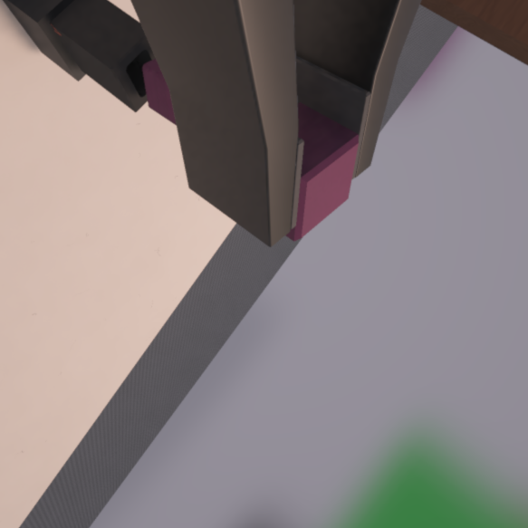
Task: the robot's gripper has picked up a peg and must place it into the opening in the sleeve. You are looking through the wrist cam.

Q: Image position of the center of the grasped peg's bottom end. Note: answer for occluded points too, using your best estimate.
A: (154, 81)
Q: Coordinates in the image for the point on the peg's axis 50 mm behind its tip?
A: (314, 181)
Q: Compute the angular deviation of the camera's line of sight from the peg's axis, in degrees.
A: 46°
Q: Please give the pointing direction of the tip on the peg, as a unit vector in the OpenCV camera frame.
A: [-0.72, -0.51, 0.47]
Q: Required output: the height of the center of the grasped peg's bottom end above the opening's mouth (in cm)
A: 0.34 cm
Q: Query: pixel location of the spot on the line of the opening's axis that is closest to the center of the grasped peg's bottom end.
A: (153, 81)
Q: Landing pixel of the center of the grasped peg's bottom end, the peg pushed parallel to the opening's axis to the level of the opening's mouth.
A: (144, 74)
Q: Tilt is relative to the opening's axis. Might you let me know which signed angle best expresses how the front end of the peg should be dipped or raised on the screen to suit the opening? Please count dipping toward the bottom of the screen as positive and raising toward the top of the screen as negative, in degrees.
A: -3°
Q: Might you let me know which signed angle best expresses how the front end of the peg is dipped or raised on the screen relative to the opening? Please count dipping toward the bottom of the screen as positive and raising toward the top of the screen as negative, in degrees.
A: +3°
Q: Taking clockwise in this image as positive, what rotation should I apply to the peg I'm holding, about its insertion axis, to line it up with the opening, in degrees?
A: -21°
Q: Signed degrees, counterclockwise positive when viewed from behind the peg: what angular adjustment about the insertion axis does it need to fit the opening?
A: +21
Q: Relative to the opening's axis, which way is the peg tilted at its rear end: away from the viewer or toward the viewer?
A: toward
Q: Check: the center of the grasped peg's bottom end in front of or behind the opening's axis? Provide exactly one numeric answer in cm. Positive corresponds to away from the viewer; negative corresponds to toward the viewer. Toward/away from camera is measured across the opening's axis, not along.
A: +0.03
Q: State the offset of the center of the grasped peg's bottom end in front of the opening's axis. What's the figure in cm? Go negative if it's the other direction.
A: -0.03
